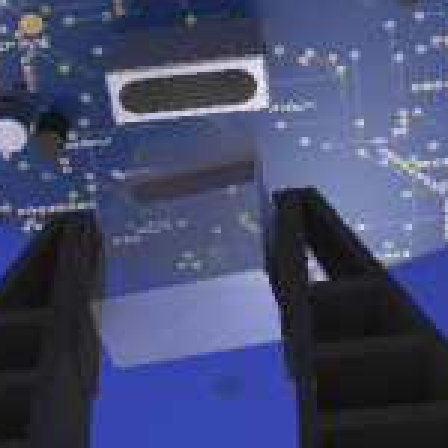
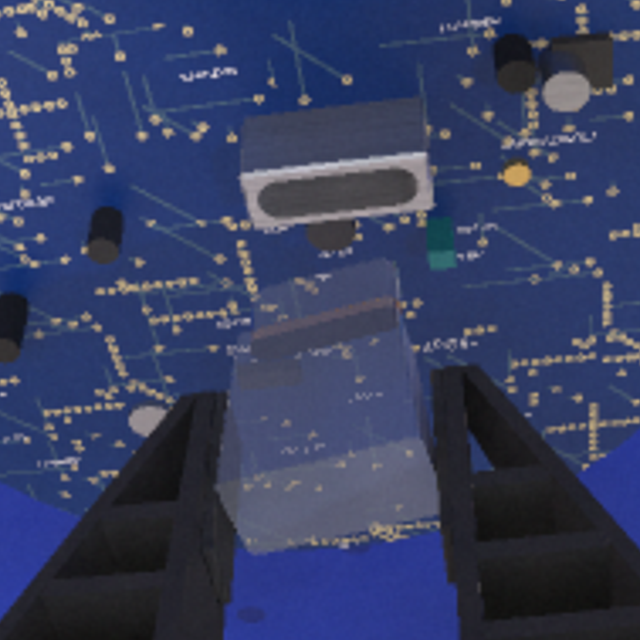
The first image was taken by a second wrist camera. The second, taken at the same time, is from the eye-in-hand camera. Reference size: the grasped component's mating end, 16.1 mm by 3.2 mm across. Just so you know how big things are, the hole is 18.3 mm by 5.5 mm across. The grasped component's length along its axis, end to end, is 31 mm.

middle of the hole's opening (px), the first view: (187, 91)
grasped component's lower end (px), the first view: (197, 141)
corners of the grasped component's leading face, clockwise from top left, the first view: (135, 144), (253, 118), (260, 138), (143, 163)
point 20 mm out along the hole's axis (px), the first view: (184, 179)
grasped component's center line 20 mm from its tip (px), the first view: (190, 252)
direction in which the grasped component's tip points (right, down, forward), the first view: [0.02, -0.65, 0.76]
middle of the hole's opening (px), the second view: (337, 193)
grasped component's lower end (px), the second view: (324, 284)
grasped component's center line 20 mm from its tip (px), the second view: (329, 416)
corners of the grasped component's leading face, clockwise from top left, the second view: (252, 291), (388, 256), (396, 277), (262, 312)
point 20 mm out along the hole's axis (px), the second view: (339, 318)
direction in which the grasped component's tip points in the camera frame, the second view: [-0.05, -0.69, 0.73]
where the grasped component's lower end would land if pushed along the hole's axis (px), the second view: (324, 201)
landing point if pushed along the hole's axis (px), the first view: (199, 83)
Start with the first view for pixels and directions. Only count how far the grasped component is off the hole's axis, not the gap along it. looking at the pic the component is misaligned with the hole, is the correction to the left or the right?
to the left
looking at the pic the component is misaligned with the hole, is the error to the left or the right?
to the right
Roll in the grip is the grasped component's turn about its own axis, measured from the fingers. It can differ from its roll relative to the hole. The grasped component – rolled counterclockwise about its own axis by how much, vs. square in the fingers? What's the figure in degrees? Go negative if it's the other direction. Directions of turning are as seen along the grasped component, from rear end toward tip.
9
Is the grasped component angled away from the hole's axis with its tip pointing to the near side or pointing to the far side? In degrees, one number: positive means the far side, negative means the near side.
-4
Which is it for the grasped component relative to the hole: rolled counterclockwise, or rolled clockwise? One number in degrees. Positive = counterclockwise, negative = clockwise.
9
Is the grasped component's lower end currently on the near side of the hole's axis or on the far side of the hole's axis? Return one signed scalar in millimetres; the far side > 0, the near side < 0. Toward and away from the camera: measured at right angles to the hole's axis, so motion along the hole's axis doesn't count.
-1.2
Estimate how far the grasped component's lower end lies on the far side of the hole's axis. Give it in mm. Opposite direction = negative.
-1.2
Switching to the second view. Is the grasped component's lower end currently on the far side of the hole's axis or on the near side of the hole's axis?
far side
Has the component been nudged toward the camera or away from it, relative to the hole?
Away from it
